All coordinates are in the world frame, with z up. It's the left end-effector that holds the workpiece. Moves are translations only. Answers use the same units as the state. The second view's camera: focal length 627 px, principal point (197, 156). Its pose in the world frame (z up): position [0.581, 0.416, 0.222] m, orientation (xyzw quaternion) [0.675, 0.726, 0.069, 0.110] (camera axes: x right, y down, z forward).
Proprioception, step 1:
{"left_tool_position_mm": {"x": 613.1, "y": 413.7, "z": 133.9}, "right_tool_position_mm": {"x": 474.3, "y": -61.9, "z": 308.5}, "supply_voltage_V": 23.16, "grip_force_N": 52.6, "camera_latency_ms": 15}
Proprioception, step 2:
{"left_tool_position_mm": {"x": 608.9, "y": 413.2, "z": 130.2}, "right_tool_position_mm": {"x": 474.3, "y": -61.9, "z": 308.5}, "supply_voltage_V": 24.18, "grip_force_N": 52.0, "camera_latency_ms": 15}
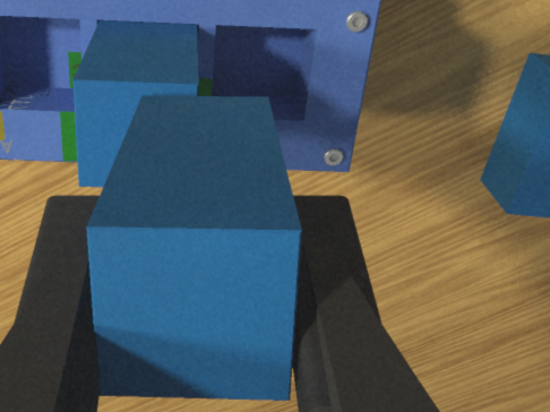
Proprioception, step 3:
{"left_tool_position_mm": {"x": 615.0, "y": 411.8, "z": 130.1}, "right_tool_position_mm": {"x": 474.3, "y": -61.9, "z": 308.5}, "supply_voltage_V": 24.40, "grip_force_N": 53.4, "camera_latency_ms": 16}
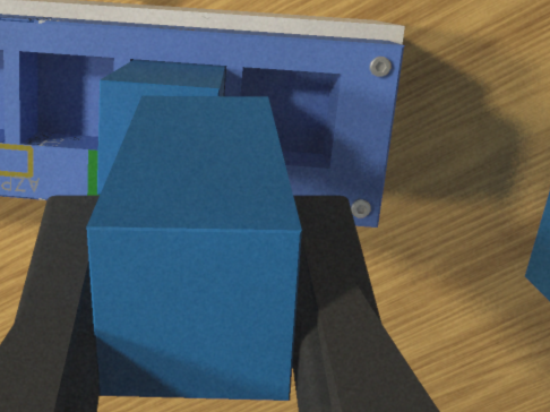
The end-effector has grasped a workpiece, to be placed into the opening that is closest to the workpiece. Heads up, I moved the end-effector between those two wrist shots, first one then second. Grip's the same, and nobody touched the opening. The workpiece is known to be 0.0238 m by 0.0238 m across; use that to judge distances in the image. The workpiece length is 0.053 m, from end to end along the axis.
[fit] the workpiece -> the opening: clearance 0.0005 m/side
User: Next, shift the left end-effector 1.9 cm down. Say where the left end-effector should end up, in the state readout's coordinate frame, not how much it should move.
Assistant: {"x": 615.0, "y": 411.8, "z": 111.1}

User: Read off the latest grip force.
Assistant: 53.4 N
